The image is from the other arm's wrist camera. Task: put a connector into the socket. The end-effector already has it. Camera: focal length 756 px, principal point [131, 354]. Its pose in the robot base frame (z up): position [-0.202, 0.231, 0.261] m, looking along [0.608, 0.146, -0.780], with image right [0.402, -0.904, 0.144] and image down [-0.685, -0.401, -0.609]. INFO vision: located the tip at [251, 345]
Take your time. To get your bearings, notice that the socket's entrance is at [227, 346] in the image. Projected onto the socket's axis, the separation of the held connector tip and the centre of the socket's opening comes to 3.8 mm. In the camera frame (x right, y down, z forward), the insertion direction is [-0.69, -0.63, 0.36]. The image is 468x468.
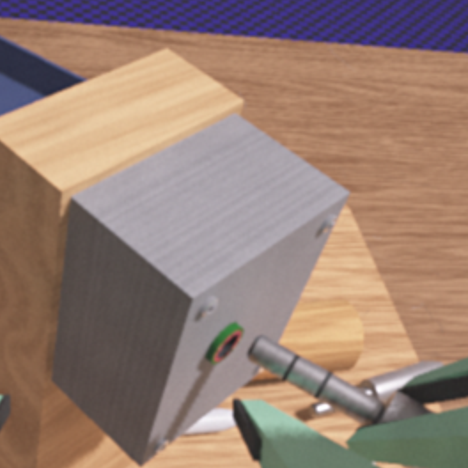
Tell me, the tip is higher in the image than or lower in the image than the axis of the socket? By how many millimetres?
higher, 3.5 mm

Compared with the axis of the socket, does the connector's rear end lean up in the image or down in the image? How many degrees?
up, 10°

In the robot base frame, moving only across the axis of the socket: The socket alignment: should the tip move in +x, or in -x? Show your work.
Move down in the image ≈ 3.5 mm, along [-0.72, 0.29, -0.63]
Move away from the camera ≈ -0.5 mm, along [0.59, -0.24, -0.77]
x: 3.5 × -0.72 + -0.5 × 0.59 = -2.8 mm
Final answer: -x

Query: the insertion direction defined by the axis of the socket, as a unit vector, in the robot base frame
[0.37, 0.93, 0.00]

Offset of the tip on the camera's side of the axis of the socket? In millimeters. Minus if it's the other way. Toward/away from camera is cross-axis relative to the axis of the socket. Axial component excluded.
-0.5
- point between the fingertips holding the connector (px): [381, 417]
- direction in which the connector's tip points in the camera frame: [-0.84, -0.50, 0.23]
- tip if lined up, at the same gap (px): [240, 357]
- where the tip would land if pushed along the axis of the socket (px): [238, 334]
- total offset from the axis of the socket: 3.5 mm
